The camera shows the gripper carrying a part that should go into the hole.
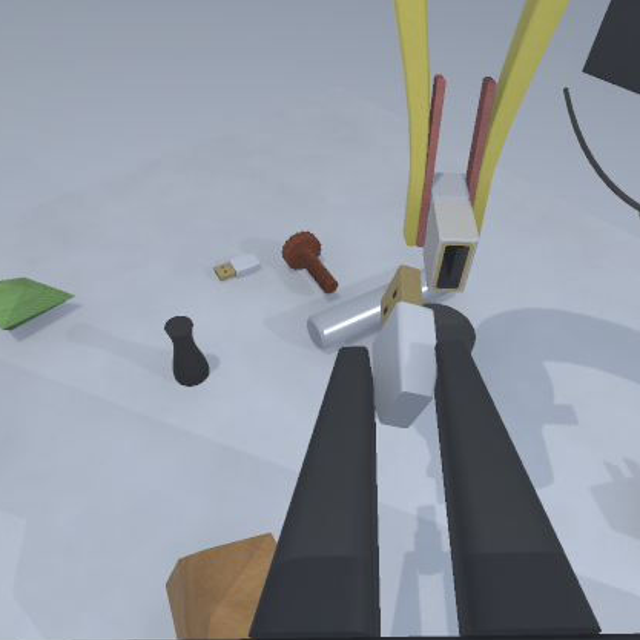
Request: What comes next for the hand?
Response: Roll the part 16° counterclockwise, as seen from its tail end. Move the part 12 mm right and 1 mm closer to the camera. Then guide it straight in.

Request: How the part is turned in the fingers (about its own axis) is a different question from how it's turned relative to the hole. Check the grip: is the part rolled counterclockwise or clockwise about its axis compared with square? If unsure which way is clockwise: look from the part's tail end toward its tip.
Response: clockwise
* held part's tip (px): [399, 285]
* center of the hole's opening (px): [452, 267]
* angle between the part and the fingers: 2°
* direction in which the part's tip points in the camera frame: [0.02, -0.77, 0.64]
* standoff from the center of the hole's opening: 2 mm
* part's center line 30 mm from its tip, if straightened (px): [409, 406]
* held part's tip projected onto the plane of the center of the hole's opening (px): [399, 280]
